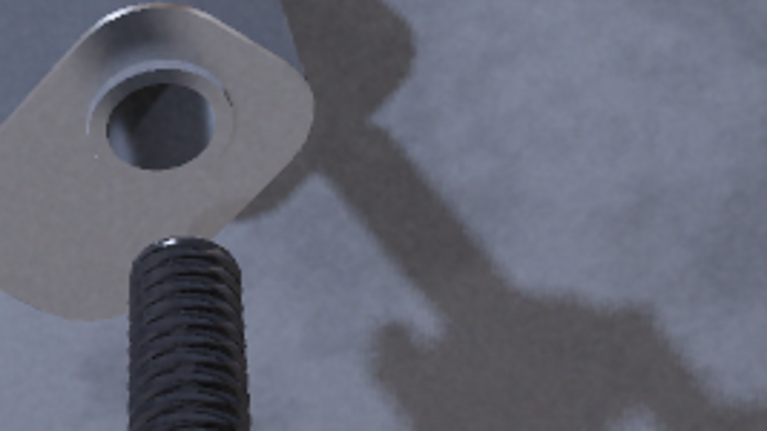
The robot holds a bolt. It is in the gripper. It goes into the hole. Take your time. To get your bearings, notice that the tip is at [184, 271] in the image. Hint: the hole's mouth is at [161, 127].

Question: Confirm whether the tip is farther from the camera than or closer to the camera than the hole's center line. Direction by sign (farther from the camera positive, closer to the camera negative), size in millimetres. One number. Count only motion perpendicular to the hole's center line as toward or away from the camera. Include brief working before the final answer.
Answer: Tip at [184, 271], hole at [161, 127]
Gap along the axis ≈ 11.3 mm
Pushed straight in, it lands at [170, 189]
Its miss has a component of 62.9 px farther from the camera
Scale that way ≈ 6.86 px/mm
Offset = 62.9 / 6.86 = 9.2 mm
Answer: 9.2

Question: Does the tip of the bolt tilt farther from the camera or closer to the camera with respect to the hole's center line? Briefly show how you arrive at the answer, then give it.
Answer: Tip at [184, 271]
10 mm back along its center line: [187, 361]
If it were straight, that would be at [199, 354]
The difference has a component of 5.4 px farther from the camera
At about 7.21 px/mm, that's 5.4 / 7.21 = 0.7 mm
Its tail end leans asin(0.7 / 10) = 4° that way, so its tip points closer to the camera
Answer: closer
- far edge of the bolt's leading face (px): [191, 306]
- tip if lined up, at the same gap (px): [175, 205]
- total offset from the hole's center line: 9.2 mm
